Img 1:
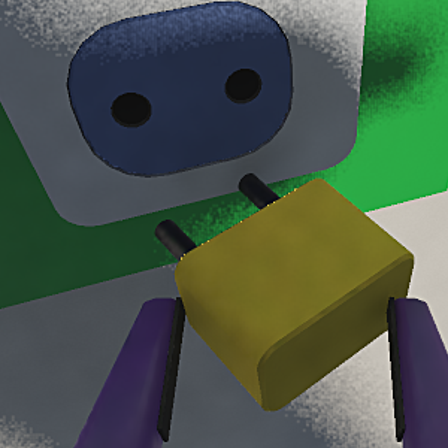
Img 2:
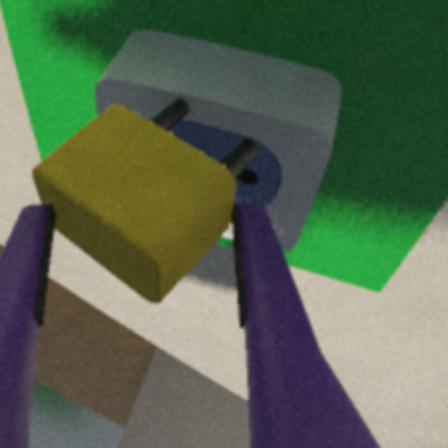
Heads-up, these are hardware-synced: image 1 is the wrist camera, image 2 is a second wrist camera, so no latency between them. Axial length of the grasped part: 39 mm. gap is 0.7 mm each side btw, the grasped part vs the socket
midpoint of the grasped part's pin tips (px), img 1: [205, 204]
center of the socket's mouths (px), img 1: [188, 98]
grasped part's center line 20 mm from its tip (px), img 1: [269, 266]
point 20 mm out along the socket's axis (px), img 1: [219, 177]
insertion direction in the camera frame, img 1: [-0.33, -0.80, 0.50]
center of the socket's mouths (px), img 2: [211, 167]
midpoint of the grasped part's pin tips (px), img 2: [216, 124]
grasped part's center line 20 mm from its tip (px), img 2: [158, 177]
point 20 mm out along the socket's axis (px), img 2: [186, 228]
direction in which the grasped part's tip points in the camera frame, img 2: [0.64, -0.65, 0.40]
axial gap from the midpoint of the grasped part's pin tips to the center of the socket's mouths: 4.0 mm
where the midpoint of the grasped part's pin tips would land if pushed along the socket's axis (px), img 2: [221, 112]
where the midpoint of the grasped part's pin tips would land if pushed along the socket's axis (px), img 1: [200, 189]

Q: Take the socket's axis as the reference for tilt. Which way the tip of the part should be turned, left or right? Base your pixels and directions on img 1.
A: It should be turned to the right.

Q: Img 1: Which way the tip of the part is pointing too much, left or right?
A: It points too much to the left.

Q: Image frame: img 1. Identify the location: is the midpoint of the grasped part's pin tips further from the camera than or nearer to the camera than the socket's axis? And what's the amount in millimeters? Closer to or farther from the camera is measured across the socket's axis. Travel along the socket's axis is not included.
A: 19.7 mm further
